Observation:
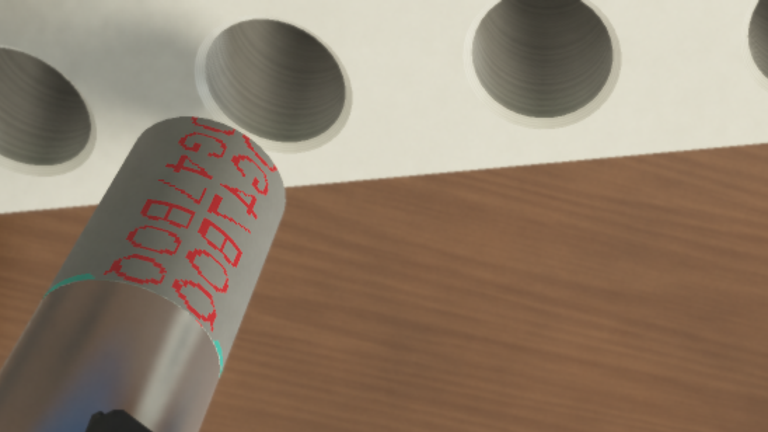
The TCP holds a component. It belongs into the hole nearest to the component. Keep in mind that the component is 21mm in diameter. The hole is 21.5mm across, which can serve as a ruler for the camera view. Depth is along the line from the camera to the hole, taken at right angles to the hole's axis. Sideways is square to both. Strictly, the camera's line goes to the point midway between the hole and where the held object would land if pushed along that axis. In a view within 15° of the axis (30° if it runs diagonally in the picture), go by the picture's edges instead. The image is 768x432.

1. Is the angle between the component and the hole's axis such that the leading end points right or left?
Right

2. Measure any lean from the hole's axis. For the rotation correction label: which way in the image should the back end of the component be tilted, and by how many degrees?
Right, 3.0°

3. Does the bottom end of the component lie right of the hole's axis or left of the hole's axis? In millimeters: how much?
4 mm left

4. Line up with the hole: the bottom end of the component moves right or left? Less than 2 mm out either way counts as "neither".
Right

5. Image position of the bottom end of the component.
[209, 183]

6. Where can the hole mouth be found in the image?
[274, 87]

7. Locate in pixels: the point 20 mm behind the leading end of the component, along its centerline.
[164, 275]

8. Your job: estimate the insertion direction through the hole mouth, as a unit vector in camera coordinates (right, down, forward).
[0.00, -0.74, 0.68]

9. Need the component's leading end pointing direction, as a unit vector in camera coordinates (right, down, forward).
[0.04, -0.71, 0.70]

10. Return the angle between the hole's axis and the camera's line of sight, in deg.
34.3

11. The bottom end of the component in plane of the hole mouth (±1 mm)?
No

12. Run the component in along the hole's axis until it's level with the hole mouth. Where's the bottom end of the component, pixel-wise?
[248, 79]
